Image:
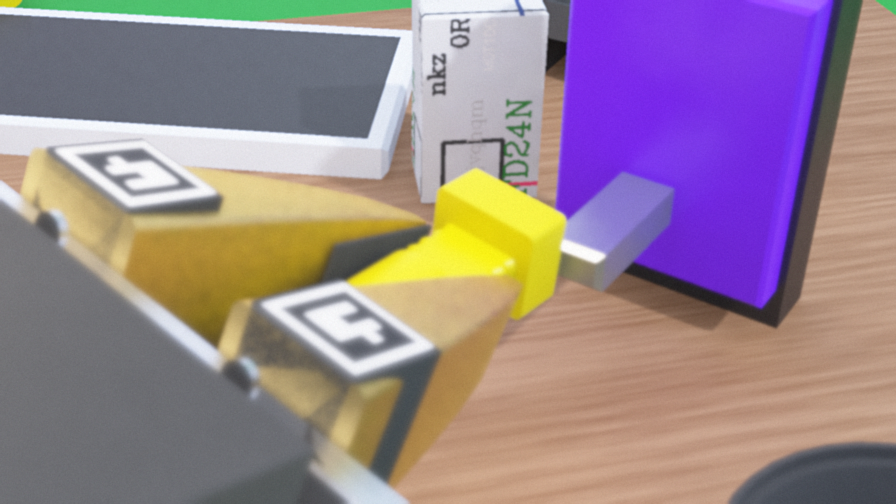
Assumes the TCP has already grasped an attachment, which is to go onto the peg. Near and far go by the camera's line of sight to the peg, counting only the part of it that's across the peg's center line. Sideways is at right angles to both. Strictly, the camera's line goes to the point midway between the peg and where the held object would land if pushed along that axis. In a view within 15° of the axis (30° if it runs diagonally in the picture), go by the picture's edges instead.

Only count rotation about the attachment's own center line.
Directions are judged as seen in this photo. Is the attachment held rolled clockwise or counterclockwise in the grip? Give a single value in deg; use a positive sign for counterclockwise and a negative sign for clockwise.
+4
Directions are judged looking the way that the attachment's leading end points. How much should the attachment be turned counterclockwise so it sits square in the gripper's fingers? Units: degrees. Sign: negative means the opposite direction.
-4
